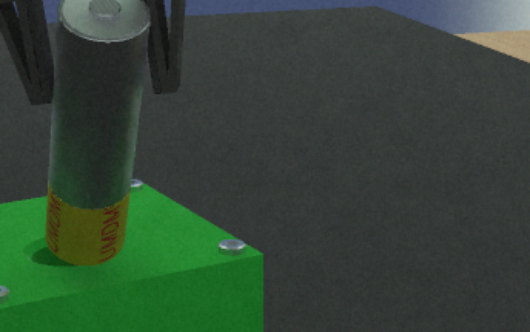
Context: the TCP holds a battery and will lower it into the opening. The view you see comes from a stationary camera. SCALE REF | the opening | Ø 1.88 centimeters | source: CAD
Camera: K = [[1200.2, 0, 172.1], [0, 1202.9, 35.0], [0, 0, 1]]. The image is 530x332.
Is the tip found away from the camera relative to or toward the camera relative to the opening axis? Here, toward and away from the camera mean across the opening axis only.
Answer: toward
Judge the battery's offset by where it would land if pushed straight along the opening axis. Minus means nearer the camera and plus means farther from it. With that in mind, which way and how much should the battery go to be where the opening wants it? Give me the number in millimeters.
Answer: +14 mm
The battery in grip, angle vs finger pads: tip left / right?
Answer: left
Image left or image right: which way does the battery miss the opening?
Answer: Image right
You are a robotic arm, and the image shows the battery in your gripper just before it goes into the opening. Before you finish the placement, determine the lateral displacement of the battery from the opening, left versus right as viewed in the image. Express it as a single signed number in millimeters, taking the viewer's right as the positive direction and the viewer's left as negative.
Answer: +4 mm
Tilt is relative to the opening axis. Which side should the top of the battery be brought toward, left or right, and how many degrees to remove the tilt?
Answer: Left, 4°
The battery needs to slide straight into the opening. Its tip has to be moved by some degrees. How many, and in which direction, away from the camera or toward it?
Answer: 29 degrees, toward the camera.
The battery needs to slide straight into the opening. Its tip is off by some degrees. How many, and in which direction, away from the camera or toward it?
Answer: 29 degrees, away from the camera.
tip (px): (85,236)
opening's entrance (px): (70,249)
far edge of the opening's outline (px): (69,236)
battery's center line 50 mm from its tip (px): (99,69)
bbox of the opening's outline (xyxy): [31, 236, 109, 263]
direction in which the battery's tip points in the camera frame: [-0.10, 0.78, 0.62]
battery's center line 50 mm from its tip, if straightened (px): (79,20)
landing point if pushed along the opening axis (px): (85,269)
